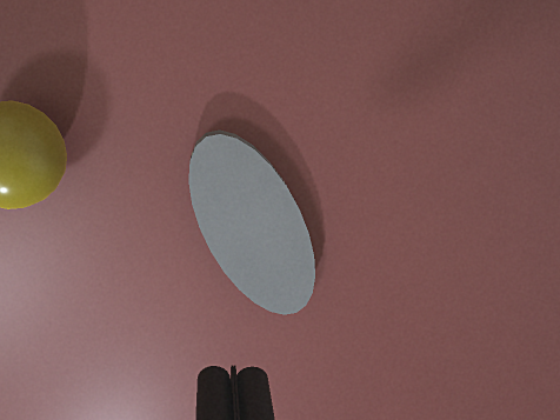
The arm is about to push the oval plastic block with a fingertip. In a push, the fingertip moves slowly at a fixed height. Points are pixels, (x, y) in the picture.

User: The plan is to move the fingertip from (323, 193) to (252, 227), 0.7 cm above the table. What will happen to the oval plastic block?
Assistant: It slides along with almost no turn.
